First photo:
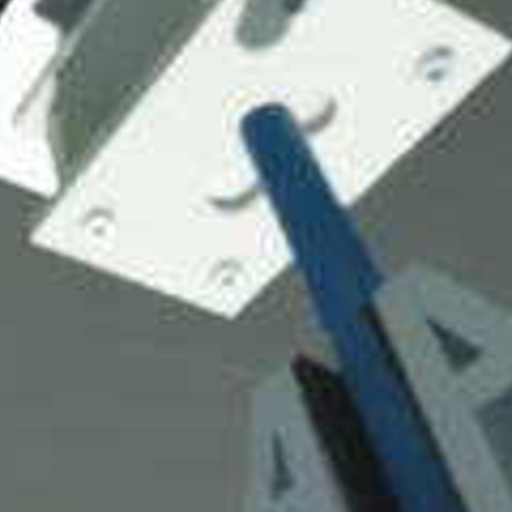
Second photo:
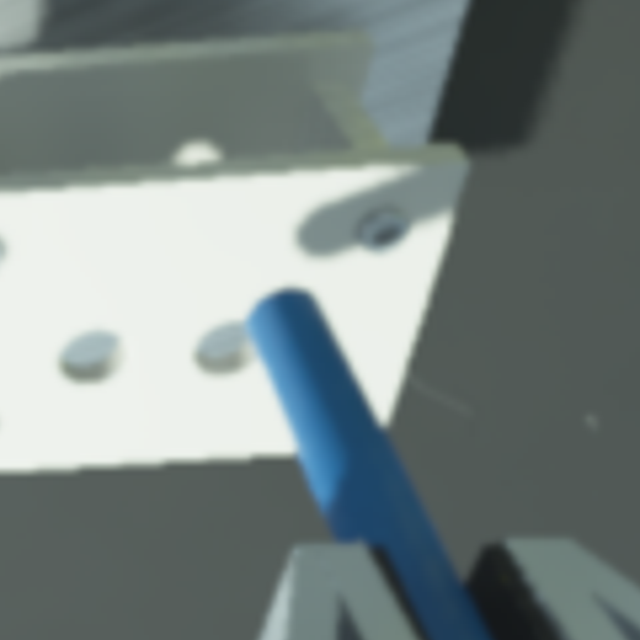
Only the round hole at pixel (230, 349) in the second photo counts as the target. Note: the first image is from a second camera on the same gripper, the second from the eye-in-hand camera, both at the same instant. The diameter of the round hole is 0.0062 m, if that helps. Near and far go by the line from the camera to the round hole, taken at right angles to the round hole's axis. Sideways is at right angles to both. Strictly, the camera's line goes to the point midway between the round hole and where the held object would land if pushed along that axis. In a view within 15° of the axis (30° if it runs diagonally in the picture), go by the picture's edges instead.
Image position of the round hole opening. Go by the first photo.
[309, 115]

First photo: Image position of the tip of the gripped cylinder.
[265, 124]

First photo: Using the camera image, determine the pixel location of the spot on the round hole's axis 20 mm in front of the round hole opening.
[378, 242]

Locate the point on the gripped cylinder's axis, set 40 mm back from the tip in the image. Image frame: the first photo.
[434, 473]

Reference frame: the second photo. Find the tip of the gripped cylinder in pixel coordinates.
[283, 316]

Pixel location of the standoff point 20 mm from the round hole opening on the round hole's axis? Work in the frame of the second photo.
[299, 509]

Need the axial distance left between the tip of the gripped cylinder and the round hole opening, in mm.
8 mm

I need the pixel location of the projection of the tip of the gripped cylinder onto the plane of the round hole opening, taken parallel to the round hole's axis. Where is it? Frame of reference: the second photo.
[254, 259]

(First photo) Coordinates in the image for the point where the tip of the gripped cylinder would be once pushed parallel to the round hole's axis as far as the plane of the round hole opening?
[243, 79]

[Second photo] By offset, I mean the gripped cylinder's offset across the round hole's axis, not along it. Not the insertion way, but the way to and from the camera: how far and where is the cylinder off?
8 mm too close to the camera

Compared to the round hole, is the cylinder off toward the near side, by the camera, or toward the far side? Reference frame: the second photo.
Toward the near side, 8 mm.

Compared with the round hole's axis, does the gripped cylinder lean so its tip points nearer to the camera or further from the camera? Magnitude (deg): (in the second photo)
nearer, 0.4 degrees

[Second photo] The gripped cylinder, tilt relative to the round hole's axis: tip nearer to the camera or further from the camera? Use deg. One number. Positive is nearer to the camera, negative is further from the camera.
0.4

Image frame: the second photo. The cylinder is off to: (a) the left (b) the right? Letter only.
b

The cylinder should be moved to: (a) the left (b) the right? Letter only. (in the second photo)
a
